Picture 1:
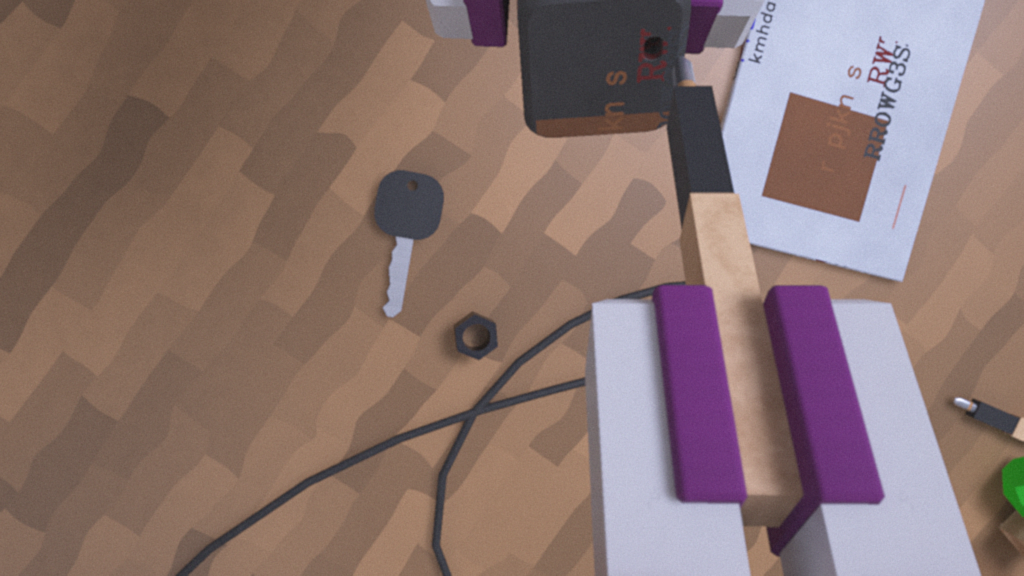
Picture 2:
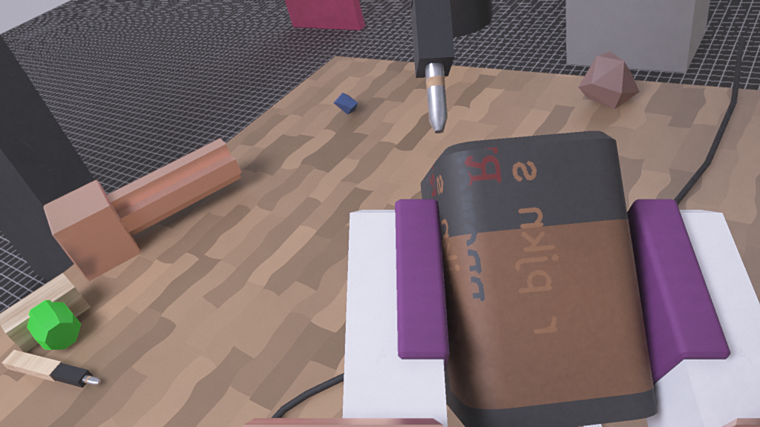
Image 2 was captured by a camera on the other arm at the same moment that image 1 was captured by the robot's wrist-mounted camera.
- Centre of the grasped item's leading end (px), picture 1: [680, 61]
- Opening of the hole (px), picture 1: [653, 48]
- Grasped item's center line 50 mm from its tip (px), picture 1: [727, 328]
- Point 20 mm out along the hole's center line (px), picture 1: [671, 132]
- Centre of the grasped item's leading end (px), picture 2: [439, 131]
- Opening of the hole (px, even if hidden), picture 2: [464, 155]
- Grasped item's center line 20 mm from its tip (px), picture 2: [430, 13]
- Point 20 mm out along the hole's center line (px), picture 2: [450, 36]
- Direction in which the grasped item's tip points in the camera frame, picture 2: [0.06, 0.99, -0.14]
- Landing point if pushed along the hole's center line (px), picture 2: [442, 156]
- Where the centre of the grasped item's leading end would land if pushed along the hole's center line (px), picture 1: [676, 45]
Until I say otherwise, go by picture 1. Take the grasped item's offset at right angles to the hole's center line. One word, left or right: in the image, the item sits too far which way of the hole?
right
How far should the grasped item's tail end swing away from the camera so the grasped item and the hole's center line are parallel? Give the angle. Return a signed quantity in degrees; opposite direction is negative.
0
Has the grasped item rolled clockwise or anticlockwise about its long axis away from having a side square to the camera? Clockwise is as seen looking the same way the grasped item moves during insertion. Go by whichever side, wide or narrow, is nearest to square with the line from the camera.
Clockwise
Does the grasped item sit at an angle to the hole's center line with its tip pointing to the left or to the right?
Right
